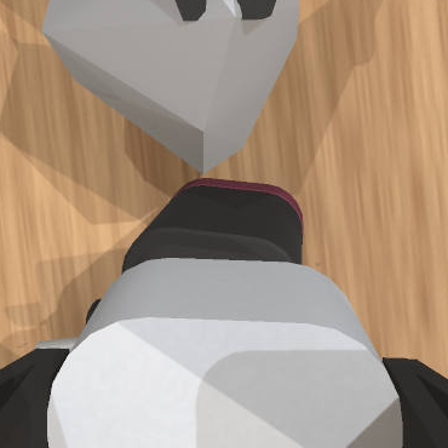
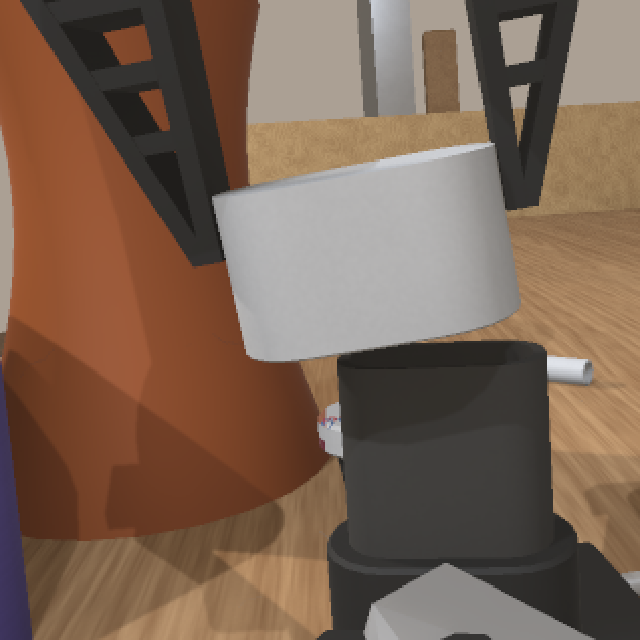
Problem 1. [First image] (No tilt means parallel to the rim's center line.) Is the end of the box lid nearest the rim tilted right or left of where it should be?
left
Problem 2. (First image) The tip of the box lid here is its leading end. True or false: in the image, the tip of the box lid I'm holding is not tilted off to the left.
False
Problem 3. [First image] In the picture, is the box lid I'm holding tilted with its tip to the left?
Yes
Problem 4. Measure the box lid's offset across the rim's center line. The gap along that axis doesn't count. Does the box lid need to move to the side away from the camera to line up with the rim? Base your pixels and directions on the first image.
Yes
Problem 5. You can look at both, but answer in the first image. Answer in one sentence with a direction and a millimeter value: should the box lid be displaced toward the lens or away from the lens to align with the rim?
It should be displaced 7.3 mm away from the lens.
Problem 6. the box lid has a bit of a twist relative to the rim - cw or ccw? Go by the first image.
ccw
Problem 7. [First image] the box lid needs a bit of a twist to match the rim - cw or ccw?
cw
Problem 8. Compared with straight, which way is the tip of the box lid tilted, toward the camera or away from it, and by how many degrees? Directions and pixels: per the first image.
Away from the camera, 5.1°
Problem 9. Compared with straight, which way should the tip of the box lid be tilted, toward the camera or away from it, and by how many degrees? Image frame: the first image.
Toward the camera, 5.1°
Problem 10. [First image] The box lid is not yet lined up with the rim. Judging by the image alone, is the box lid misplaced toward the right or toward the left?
Toward the right
